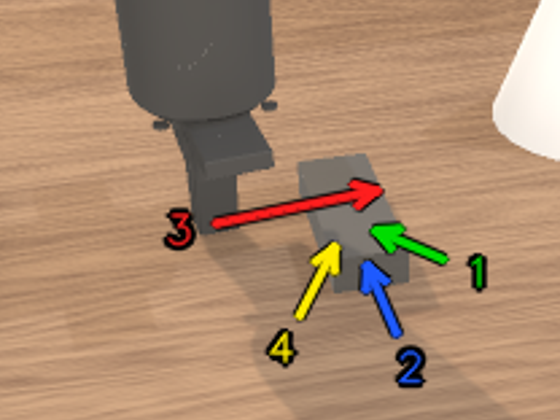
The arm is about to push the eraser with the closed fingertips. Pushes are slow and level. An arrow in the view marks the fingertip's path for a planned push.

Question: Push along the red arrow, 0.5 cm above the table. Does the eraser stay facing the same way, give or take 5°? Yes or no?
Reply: No
